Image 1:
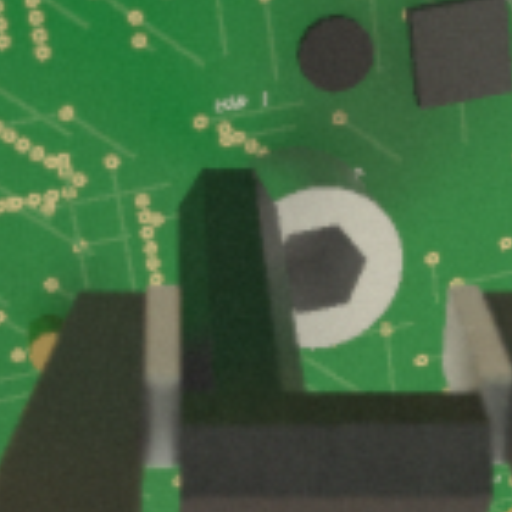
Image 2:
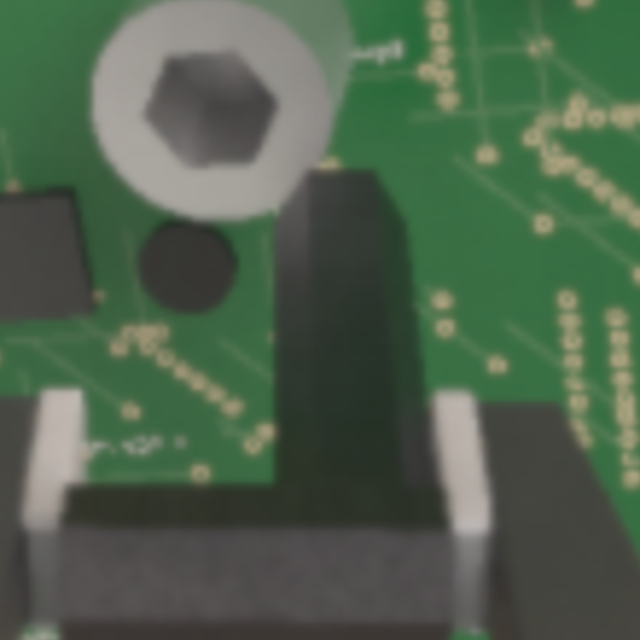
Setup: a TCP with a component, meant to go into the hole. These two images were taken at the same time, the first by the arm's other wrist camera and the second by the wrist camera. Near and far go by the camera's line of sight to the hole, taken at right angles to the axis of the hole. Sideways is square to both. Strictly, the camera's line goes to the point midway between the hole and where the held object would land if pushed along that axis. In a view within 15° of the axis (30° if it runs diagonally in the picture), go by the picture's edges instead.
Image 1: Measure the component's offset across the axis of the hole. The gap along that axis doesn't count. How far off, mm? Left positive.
4.5 mm
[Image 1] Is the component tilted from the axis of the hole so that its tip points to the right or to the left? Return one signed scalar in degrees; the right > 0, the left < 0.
+8.2
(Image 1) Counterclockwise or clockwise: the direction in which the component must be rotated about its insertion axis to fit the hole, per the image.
counterclockwise
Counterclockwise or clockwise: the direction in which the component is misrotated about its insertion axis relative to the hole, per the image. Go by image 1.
clockwise
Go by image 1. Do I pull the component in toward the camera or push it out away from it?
Push it out away from the camera, 10.5 mm.
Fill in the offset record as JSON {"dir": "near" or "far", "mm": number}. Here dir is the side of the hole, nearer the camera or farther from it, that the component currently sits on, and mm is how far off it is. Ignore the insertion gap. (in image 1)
{"dir": "near", "mm": 10.5}
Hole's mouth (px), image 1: (318, 269)
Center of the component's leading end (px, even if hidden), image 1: (227, 205)
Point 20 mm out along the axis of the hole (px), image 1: (373, 362)
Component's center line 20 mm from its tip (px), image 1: (235, 300)
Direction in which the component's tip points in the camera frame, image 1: [-0.05, -0.38, 0.92]
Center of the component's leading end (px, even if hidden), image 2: (339, 219)
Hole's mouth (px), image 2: (210, 110)
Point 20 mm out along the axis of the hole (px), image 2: (155, 241)
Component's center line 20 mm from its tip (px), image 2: (347, 356)
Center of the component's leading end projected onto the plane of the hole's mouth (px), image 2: (340, 215)
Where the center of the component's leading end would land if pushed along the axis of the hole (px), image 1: (225, 203)
